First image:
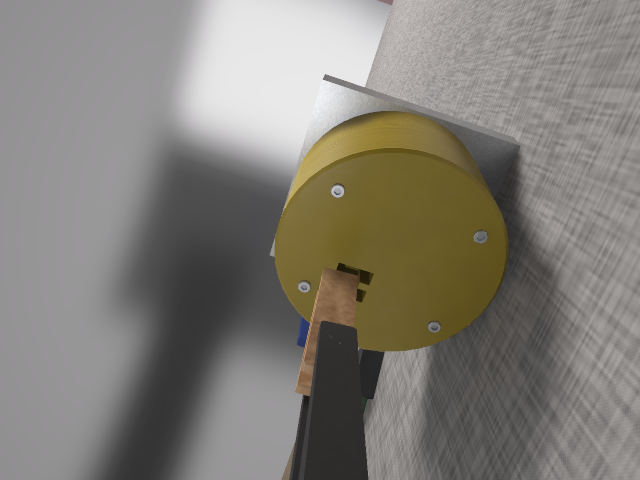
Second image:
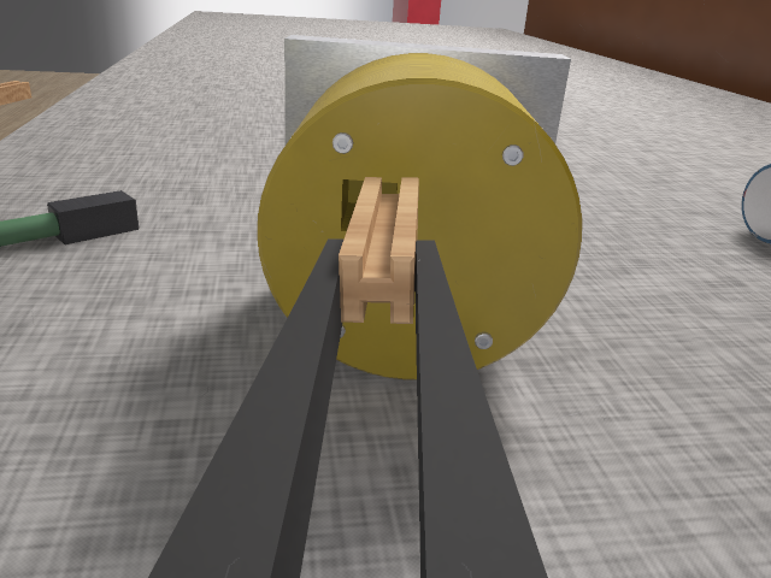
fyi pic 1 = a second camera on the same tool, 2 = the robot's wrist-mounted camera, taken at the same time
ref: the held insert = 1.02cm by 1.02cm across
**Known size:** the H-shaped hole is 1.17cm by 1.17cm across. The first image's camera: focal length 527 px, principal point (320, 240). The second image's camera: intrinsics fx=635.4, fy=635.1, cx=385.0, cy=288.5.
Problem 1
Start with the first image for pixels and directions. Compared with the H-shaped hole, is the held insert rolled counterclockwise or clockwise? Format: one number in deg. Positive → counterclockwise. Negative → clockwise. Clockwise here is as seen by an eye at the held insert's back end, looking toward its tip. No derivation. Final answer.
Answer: 4

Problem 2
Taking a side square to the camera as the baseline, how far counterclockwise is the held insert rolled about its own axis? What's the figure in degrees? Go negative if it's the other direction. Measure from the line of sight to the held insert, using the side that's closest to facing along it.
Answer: -6

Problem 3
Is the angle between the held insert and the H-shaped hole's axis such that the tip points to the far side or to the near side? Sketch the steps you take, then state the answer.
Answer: If it were straight, the held insert would be seen about 32° from end-on
It's seen about 34° from end-on
Its back end leans 34 - 32 = 2° to the far side, so its tip points to the near side
Answer: near side

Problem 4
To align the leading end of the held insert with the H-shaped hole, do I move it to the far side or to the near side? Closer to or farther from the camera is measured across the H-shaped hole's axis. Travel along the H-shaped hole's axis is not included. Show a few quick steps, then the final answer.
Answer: The first image: tip at (337, 284), H-shaped hole at (350, 282)
The second image: tip at (392, 202), H-shaped hole at (368, 207)
Let g be the gap along the axis, d the offset away from the first image's camera, and s the offset to the right in the first image
s ≈ -4.0 mm
In the first image it looks 0.8 mm out along the axis: 0.53 g + 0.85 d + 0.02 s = 0.8
In the second image it looks 4.3 mm across the axis (right is positive): -0.94 d + 0.33 s = 4.3
Solving: g = 11.2 mm, d = -6.0 mm
Answer: far side
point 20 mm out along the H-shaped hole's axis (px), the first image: (348, 320)
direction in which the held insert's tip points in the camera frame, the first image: [0.12, -0.48, 0.87]
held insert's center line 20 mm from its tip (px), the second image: (385, 238)
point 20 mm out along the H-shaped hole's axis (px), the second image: (363, 242)
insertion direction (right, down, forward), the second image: [0.03, -0.45, 0.89]
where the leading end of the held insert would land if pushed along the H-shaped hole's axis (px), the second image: (393, 185)
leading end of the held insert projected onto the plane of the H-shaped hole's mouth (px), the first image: (339, 265)
